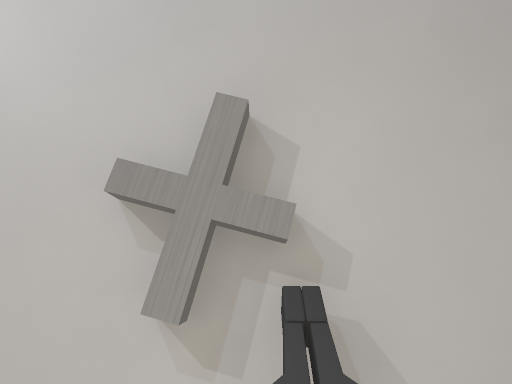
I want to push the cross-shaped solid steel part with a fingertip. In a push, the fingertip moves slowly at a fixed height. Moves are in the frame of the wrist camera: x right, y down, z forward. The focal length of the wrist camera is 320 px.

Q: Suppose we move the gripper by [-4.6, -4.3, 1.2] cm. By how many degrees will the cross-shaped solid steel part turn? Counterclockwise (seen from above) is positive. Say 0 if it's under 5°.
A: 0

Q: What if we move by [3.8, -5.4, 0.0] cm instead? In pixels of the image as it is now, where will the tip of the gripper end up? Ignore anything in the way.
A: [395, 161]

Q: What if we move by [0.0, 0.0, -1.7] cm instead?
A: [306, 315]
